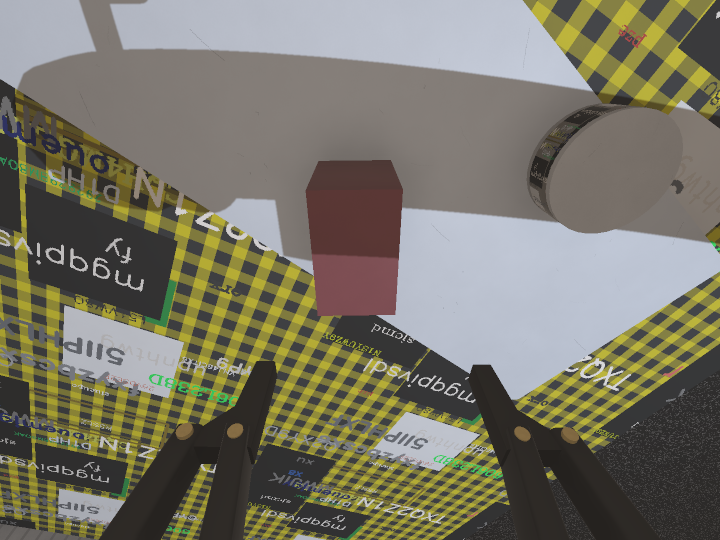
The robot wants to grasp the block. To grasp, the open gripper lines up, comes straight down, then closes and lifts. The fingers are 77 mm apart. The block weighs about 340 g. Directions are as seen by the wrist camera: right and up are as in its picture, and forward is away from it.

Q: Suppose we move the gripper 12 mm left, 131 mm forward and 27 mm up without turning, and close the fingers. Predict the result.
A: It's held firmly, and lifts cleanly.
